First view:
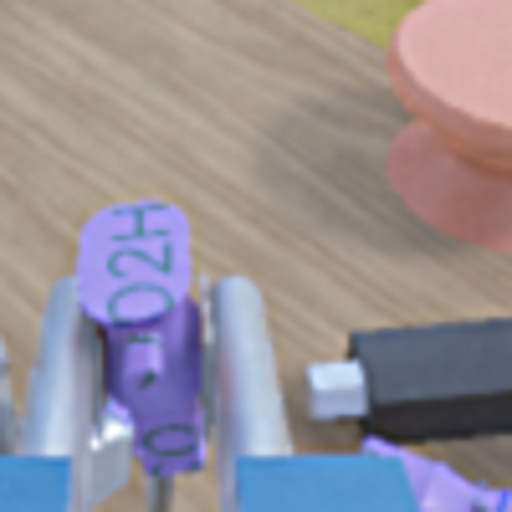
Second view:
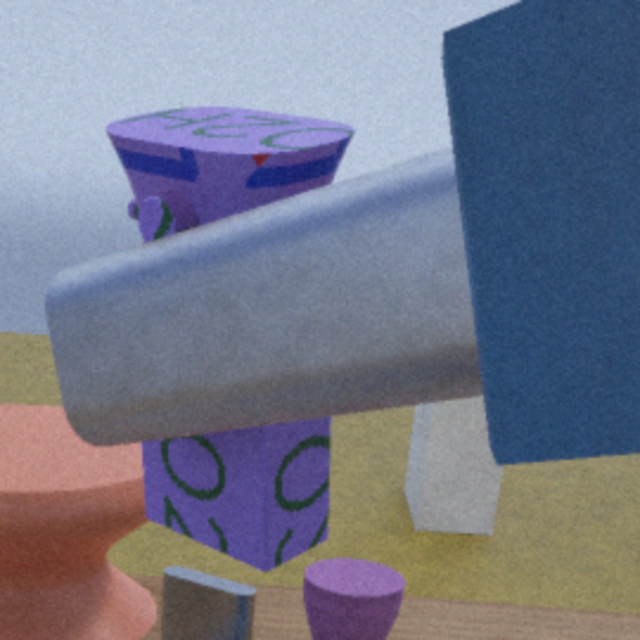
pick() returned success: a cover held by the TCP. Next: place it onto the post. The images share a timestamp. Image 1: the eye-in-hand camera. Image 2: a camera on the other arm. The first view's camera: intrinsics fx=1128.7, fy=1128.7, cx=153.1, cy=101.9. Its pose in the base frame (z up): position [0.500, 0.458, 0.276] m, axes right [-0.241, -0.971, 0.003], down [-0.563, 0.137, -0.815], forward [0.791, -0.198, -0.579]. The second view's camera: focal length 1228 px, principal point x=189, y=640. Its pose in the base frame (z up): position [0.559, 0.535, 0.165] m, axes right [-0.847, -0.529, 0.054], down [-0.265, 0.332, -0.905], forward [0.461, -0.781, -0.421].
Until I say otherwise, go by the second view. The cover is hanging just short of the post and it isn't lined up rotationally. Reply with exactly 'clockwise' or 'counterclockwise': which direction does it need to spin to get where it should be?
counterclockwise

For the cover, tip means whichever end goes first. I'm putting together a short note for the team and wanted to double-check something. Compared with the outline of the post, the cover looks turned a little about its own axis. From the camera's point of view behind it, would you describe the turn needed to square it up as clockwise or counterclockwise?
Counterclockwise

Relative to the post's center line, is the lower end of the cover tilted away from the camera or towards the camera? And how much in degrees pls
away, 8°

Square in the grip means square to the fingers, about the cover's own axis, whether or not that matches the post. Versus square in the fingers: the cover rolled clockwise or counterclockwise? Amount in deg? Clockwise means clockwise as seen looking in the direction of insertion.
0°

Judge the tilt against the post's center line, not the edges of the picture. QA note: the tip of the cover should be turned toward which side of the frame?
Left

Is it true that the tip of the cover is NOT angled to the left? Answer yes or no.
yes

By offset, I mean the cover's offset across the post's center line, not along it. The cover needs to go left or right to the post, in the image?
Left

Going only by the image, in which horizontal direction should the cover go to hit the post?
Leftward

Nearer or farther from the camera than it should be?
farther
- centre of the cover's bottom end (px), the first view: x=174, y=427
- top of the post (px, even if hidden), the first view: x=159, y=444
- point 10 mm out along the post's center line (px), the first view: x=159, y=406
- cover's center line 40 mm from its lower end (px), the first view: x=135, y=263
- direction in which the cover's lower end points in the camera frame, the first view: [0.16, 0.78, 0.60]
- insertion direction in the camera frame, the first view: [0.00, 0.82, 0.58]
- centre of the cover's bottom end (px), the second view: x=235, y=529
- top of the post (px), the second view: x=209, y=580
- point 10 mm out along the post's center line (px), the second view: x=215, y=493
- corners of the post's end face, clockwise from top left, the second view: x=159, y=571, x=173, y=564, x=260, y=589, x=247, y=597
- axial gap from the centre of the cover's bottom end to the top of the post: 5.7 mm
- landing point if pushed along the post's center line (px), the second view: x=231, y=577
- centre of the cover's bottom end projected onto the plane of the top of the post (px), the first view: x=174, y=449

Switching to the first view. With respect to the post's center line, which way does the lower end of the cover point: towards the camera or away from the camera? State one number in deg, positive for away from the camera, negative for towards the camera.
2

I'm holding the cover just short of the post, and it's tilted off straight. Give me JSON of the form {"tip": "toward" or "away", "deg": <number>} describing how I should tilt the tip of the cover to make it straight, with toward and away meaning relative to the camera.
{"tip": "toward", "deg": 2}

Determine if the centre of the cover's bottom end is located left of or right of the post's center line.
right

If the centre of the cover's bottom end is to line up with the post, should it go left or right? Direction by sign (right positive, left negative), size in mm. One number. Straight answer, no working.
-2.6
